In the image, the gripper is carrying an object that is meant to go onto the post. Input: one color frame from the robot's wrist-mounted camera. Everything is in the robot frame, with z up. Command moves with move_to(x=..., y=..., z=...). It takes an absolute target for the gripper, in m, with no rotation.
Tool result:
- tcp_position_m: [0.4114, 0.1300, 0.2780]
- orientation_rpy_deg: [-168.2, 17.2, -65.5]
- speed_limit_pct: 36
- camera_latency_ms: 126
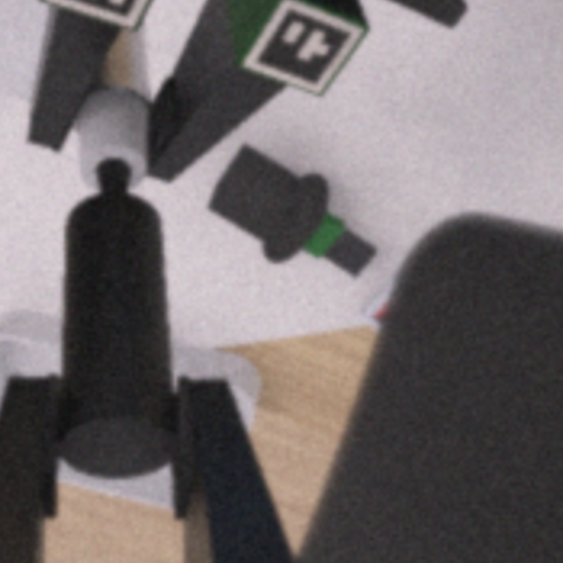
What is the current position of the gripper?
[0.4114, 0.1300, 0.2780]
